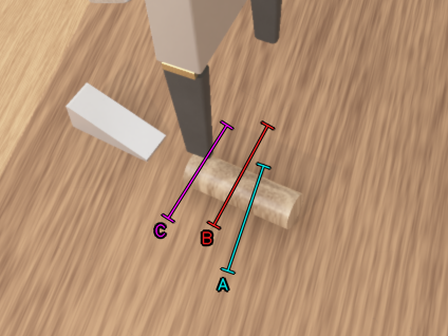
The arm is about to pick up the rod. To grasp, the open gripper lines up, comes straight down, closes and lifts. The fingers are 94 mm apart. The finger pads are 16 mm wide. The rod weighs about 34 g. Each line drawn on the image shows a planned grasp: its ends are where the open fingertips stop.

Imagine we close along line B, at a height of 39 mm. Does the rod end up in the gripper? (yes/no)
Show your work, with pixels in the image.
Open fingertips: [213, 225] and [267, 125]
Way in: clear.
Between the pads: nothing. They close 10 mm short of it.
Answer: no
